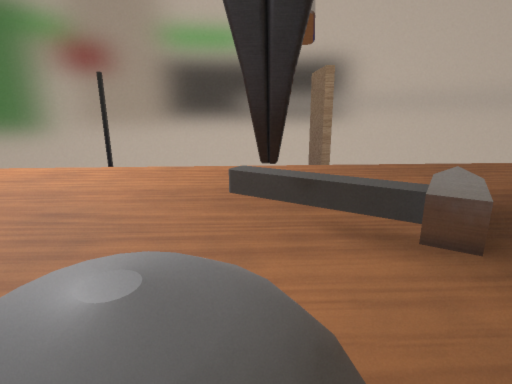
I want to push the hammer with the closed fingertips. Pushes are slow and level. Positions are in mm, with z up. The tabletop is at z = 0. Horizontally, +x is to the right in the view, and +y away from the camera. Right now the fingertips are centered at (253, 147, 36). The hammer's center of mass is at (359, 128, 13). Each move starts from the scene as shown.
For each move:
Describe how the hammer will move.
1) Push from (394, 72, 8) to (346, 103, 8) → It slides, and turns clockwise by about 25° (seen from above).
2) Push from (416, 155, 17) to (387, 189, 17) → It slides, and turns counterclockwise by about 15° (seen from above).
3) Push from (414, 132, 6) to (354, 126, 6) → It slides along with almost no turn.
